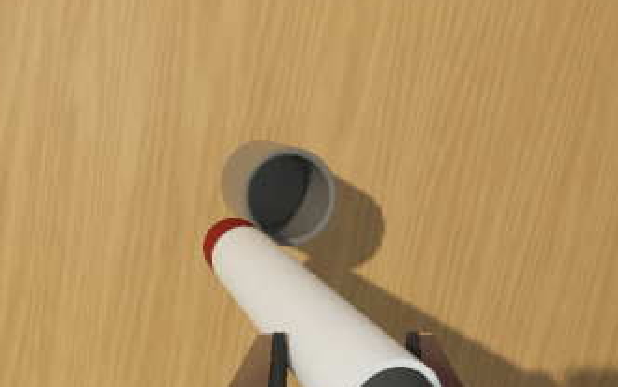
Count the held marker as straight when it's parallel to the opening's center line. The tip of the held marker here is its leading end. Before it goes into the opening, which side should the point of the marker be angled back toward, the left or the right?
It should be angled back toward the right.

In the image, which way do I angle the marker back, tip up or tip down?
Tip down

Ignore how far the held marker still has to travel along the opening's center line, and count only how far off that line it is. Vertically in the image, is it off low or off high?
Low

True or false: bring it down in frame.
False

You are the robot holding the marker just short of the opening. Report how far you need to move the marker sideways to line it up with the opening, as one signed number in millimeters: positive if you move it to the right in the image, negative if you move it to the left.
+20 mm
